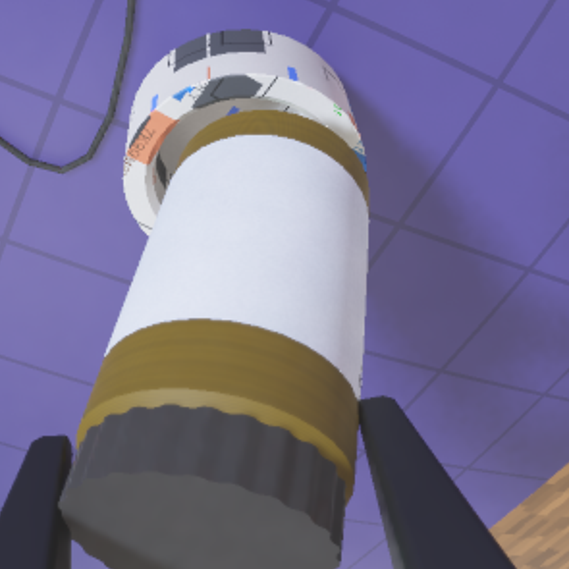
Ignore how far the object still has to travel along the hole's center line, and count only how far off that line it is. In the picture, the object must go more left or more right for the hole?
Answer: More left

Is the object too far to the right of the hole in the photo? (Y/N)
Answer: Y

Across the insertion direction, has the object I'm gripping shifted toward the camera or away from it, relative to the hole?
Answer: It has shifted toward the camera.

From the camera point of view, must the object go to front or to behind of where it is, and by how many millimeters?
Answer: To behind, 6.4 mm

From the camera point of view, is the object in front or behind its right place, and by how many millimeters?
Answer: In front, 6.4 mm

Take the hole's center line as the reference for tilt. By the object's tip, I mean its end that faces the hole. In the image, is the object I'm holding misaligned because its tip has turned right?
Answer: Yes
